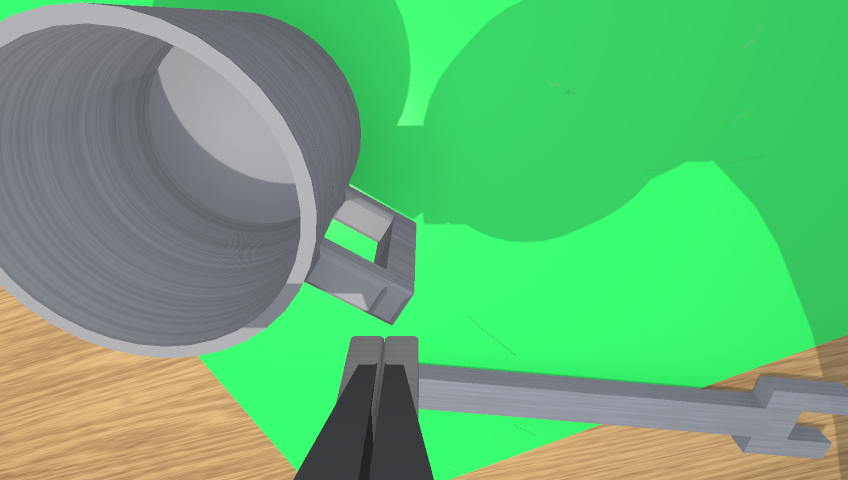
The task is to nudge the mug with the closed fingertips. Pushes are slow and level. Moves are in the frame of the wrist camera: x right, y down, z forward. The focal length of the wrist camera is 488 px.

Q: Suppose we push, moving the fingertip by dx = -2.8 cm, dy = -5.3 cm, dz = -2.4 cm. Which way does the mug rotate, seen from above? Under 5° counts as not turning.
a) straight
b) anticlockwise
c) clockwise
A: b
